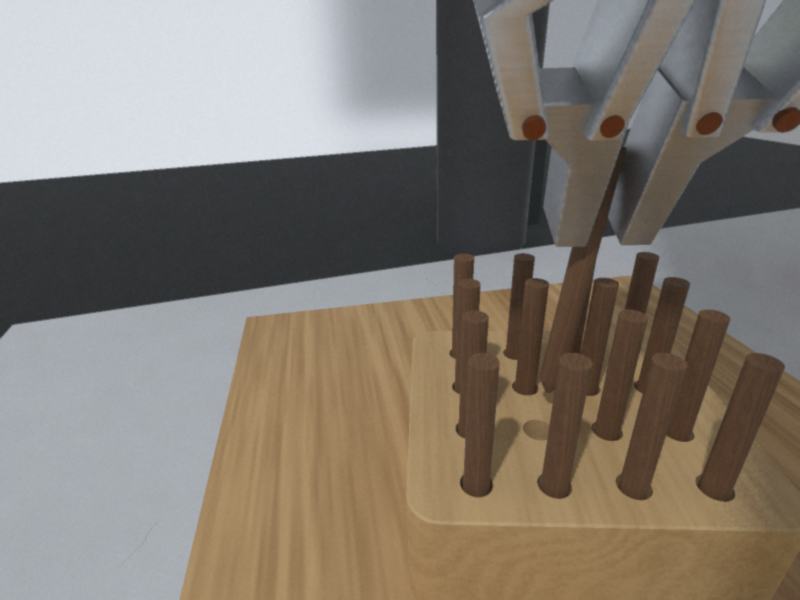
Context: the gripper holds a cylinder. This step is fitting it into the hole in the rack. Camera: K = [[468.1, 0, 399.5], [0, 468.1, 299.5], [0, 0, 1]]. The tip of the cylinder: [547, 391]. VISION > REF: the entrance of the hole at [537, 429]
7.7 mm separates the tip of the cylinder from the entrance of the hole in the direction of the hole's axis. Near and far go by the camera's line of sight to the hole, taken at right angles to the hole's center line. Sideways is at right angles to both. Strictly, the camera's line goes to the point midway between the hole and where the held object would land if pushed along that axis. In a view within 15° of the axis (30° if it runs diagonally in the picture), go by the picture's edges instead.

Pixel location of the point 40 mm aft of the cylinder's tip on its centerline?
[580, 266]

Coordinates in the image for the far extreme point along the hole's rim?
[539, 420]

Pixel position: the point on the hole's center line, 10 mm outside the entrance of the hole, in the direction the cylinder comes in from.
[541, 403]

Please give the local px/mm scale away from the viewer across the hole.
2.3

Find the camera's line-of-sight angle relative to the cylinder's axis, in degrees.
61°

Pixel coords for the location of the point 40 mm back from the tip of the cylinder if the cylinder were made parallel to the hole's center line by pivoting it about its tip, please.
[565, 271]

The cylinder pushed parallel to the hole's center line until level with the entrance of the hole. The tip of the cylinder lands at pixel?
[545, 411]

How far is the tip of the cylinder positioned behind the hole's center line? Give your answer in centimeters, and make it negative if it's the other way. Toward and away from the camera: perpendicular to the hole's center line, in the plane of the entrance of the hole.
0.91

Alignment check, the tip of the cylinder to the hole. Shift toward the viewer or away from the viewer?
Toward

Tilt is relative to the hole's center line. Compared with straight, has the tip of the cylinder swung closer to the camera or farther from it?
closer

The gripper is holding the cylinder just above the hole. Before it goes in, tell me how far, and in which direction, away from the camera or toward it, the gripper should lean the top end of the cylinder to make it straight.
8 degrees, toward the camera

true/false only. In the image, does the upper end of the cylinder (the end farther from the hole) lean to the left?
false

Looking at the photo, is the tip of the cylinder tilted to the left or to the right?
To the left.
